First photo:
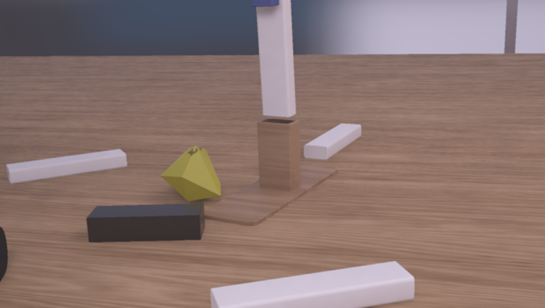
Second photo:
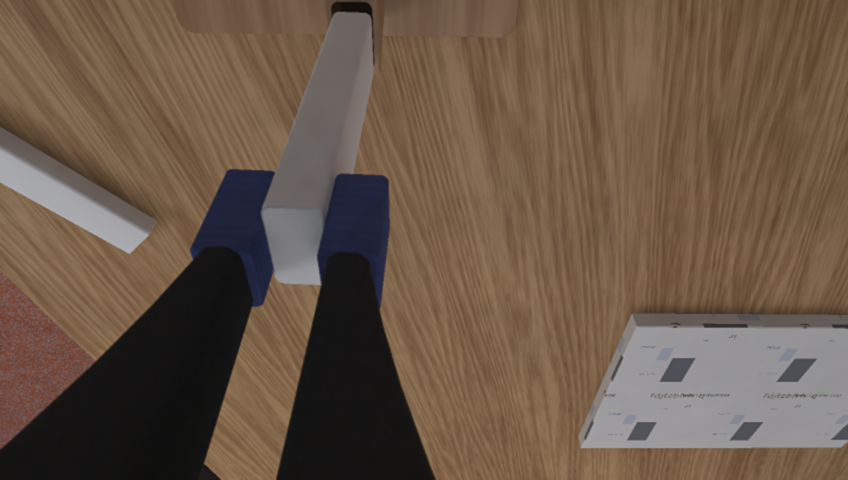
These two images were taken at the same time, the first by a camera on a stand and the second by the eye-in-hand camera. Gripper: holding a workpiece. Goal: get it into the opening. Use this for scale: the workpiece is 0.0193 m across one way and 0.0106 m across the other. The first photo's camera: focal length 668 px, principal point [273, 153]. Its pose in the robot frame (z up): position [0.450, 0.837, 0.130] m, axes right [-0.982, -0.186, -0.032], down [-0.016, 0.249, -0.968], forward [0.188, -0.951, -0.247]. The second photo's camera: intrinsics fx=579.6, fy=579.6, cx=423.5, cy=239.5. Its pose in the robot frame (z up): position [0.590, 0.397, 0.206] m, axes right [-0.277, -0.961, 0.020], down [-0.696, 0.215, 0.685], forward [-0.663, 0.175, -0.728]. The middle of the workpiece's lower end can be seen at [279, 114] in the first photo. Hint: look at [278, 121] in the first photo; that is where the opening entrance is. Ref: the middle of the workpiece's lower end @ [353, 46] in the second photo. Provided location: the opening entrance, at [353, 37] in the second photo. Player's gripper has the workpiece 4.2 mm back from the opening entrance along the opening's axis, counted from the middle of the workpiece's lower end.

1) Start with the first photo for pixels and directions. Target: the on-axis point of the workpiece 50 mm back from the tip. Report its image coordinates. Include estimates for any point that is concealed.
[275, 34]
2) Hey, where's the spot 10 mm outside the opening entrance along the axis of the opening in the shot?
[277, 105]
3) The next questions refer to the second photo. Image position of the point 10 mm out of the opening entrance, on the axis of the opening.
[350, 52]
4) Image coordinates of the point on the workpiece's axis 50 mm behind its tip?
[325, 147]
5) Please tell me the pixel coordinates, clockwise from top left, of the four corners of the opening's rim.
[330, 1], [372, 1], [374, 70], [336, 69]
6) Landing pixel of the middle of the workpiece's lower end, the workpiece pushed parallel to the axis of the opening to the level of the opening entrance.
[354, 39]
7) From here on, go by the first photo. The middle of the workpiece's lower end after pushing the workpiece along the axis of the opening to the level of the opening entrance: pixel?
[279, 121]
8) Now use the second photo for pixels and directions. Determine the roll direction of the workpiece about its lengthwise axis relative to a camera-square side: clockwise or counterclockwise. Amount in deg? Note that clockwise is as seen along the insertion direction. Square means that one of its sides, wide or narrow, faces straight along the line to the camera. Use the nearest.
Counterclockwise, 18°
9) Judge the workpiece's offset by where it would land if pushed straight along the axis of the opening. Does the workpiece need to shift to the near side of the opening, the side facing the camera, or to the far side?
near
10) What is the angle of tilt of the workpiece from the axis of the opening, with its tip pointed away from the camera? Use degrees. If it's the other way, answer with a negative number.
-1
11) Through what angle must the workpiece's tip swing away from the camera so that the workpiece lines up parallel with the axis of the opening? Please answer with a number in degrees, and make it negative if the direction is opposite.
+1
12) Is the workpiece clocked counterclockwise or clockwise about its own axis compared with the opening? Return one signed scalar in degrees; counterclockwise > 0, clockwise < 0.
0
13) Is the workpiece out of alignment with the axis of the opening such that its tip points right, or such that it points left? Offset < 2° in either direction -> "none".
Right
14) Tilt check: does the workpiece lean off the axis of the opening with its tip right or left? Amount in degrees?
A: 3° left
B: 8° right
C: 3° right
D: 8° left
C
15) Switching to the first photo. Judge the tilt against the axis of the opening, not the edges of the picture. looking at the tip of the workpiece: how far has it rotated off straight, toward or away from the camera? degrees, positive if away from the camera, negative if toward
+3°
